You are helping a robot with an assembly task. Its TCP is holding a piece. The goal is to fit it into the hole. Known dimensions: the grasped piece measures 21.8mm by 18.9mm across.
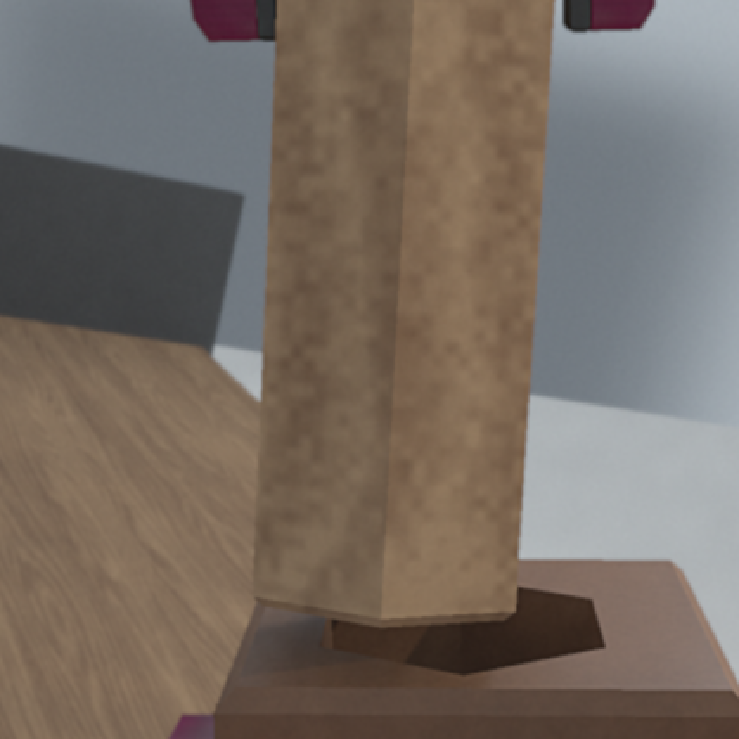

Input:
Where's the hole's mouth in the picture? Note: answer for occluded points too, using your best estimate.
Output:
[462, 621]
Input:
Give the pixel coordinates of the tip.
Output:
[386, 600]
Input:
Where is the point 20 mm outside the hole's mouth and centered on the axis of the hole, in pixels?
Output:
[464, 365]
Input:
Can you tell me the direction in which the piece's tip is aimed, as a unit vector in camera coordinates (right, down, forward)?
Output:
[-0.06, 0.99, 0.14]
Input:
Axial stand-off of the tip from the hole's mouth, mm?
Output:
2.7 mm
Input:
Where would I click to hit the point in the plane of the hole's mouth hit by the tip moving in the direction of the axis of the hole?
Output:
[386, 634]
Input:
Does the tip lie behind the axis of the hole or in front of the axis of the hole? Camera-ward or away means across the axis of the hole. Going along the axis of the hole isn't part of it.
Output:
in front
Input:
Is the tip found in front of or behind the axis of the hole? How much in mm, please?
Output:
in front, 3.2 mm
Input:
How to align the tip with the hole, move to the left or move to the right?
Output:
right
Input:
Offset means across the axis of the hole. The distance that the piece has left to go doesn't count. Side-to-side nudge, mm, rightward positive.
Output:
5.8 mm
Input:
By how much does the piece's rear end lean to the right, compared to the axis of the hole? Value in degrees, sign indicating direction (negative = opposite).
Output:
3
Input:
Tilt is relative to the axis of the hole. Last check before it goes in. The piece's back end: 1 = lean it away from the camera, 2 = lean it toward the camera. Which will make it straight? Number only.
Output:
2
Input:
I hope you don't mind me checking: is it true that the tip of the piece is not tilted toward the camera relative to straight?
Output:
No
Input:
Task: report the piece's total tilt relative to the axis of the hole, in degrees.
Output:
7°
